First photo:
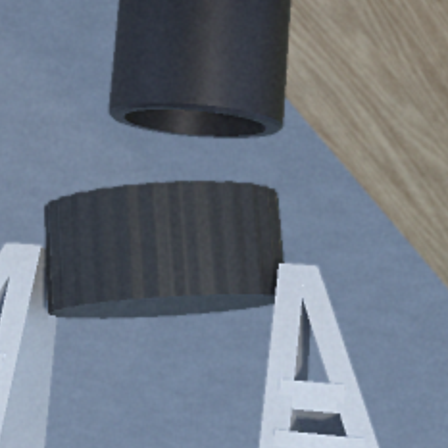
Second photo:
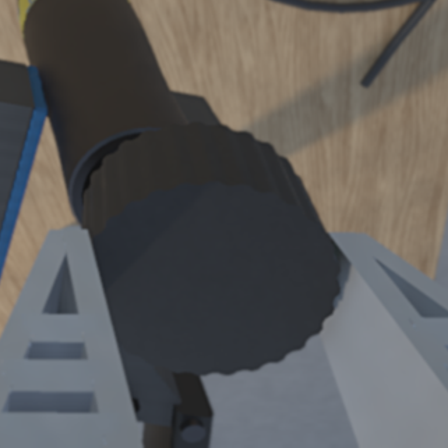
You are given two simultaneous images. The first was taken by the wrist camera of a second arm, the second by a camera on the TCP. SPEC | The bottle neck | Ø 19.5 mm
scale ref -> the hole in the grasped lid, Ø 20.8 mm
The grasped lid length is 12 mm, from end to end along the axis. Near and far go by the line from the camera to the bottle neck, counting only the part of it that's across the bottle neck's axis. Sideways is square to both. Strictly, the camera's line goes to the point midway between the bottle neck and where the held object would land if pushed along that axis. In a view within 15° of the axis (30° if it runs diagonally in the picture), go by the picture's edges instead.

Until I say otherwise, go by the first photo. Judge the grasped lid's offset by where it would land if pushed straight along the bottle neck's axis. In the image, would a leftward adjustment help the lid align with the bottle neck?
No
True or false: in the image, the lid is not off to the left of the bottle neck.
False
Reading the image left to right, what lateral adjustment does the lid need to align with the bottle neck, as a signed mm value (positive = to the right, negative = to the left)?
+3.1 mm
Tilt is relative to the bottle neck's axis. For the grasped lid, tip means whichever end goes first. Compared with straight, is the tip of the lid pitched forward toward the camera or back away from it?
The tip is pitched back away from the camera.
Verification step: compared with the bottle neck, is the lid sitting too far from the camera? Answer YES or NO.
YES
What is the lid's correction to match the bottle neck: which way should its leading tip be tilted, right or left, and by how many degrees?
Right, 8 degrees
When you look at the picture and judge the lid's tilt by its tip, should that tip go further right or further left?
The tip should go further right.
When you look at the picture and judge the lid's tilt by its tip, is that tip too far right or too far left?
The tip is too far left.
